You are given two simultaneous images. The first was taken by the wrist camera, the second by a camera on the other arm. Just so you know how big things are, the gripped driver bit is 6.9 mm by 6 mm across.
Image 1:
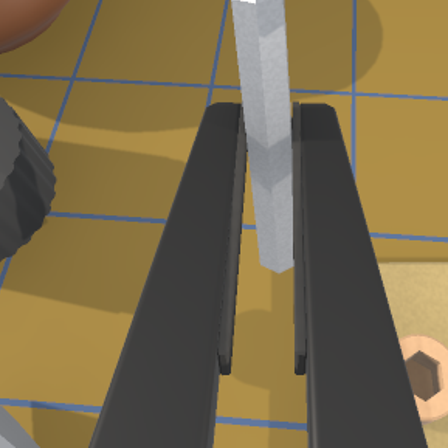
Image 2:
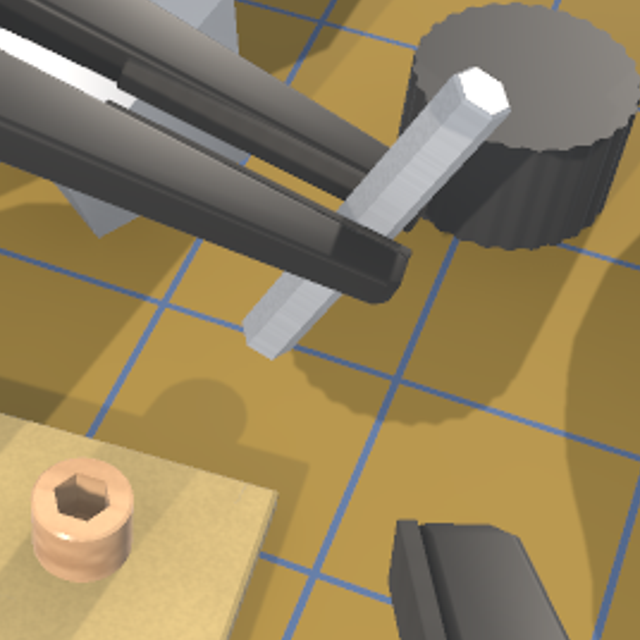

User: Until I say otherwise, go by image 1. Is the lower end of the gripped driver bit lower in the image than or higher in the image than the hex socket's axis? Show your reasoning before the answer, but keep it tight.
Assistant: Tip at [279, 257], hex socket at [422, 375]
Gap along the axis ≈ 10.7 mm
Pushed straight in, it lands at [281, 277]
Its miss has a component of 98.5 px toward the top of the picture
Scale that way ≈ 6.41 px/mm
Offset = 98.5 / 6.41 = 15.4 mm
So: higher
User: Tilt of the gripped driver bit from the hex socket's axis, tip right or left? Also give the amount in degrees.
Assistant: right, 2°
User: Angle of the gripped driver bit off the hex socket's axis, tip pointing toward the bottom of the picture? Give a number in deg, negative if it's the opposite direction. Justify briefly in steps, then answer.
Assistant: Tip at [279, 257]
30 mm back along its center line: [266, 100]
If it were straight, that would be at [273, 175]
The difference has a component of 84.5 px toward the top of the picture
At about 7.04 px/mm, that's 84.5 / 7.04 = 12.0 mm
Its back end leans asin(12.0 / 30) = 24° that way, so its tip points toward the bottom of the picture
So: +24
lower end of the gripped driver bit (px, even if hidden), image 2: [264, 337]
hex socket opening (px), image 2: [82, 496]
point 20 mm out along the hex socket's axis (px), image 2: [81, 391]
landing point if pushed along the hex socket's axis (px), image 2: [257, 393]
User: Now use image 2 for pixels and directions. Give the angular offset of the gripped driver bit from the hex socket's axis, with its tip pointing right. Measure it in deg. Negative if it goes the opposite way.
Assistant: -23
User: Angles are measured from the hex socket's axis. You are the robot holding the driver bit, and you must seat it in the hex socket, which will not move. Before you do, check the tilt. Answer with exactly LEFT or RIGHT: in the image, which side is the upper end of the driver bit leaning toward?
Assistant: RIGHT
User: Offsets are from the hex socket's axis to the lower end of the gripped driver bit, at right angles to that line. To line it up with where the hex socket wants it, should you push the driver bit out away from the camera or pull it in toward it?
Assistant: Pull in
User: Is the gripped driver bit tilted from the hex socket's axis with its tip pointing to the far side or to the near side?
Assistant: far side
